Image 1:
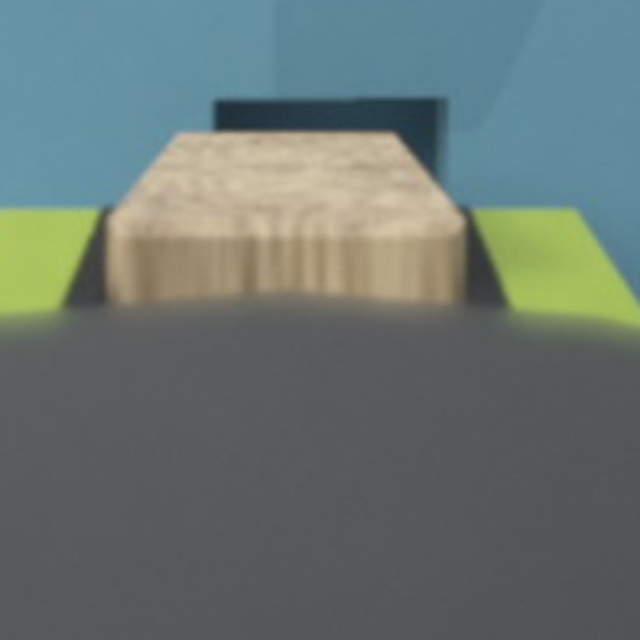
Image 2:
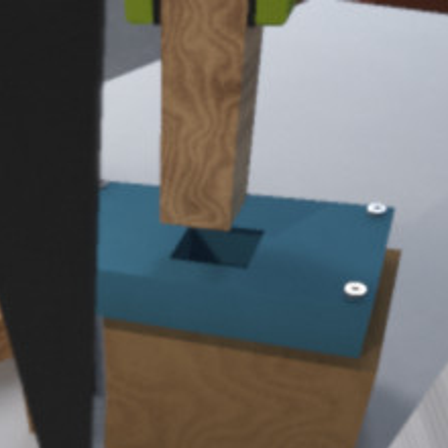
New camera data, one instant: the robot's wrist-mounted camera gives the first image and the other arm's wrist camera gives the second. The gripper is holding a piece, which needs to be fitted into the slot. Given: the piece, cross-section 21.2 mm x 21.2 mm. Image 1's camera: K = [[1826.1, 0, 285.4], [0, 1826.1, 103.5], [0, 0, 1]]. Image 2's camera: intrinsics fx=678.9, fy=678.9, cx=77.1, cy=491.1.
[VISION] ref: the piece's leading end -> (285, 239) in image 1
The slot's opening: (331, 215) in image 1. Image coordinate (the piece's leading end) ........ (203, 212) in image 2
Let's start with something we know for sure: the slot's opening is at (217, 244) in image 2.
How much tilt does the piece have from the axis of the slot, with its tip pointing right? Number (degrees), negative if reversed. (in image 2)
0
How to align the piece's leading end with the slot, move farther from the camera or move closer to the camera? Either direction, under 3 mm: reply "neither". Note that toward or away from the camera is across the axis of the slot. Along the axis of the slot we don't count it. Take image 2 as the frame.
neither
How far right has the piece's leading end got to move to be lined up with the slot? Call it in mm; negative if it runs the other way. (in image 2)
+4.9
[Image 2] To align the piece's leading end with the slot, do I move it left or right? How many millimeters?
4.9 mm right
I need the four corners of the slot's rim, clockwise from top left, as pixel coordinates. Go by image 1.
(212, 99), (448, 97), (449, 330), (215, 333)
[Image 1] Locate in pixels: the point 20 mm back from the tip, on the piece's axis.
(285, 268)
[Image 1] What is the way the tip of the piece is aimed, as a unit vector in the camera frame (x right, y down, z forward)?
[0.00, -0.05, 1.00]
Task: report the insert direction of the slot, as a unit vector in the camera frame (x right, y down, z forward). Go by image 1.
[0.00, -0.05, 1.00]
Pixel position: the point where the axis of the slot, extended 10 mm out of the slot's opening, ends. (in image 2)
(219, 213)
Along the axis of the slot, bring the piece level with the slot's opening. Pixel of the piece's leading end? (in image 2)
(201, 244)
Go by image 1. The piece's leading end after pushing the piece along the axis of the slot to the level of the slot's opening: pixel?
(285, 226)
